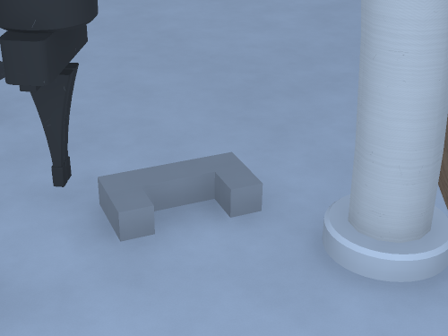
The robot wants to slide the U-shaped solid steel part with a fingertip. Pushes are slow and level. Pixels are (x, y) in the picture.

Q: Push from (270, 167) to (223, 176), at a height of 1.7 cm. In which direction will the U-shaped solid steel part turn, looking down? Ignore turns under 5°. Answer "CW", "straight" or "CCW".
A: straight

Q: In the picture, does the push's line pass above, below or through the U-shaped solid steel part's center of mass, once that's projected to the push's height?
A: Through it

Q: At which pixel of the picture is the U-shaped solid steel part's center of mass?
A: (177, 190)

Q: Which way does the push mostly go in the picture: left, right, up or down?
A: left
